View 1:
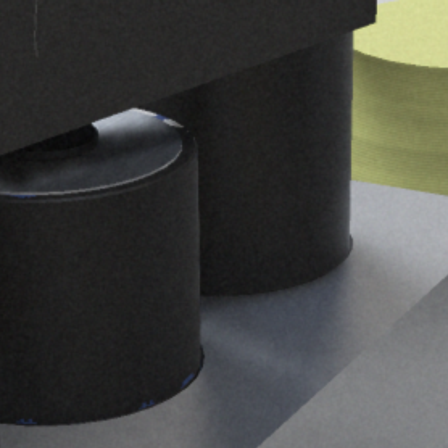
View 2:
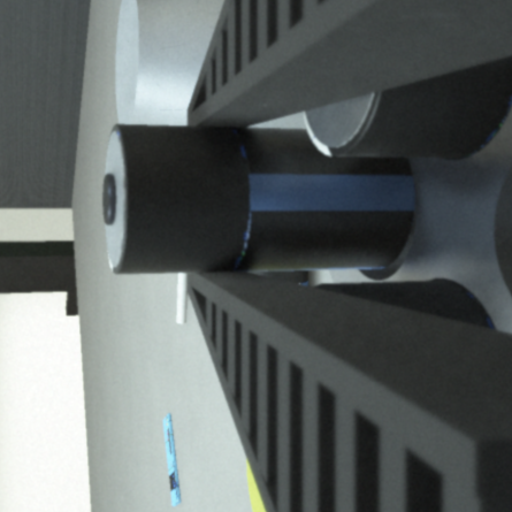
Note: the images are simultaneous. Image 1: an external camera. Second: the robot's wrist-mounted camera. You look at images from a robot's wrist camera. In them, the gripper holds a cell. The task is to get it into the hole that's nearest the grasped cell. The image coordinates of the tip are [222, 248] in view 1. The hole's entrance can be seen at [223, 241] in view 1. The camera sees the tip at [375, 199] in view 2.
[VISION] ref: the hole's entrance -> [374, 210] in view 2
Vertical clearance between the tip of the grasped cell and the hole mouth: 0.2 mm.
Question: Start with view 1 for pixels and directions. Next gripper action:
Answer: Shift the cell 2.2 mm to the far side. Then slide it straight in.

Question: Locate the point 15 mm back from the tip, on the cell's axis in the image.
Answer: [220, 107]

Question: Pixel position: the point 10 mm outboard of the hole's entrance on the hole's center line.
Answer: [222, 149]

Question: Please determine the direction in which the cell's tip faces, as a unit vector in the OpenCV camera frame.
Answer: [0.02, 0.90, 0.44]

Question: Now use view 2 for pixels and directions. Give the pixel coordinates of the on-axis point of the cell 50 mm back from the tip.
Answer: [113, 199]

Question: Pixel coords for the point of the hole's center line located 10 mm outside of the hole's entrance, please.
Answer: [325, 210]

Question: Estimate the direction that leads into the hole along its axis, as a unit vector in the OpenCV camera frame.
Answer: [0.98, 0.00, 0.20]

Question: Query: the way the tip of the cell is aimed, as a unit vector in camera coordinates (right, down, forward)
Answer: [0.98, 0.00, 0.20]

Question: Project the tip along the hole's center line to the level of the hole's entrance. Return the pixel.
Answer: [376, 199]

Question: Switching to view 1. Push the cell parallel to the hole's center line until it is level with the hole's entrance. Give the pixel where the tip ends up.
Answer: [222, 249]

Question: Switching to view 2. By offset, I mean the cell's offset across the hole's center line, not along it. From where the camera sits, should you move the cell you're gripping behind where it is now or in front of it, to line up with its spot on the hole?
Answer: Behind

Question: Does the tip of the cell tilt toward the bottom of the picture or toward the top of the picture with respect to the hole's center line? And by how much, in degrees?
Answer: 0 deg
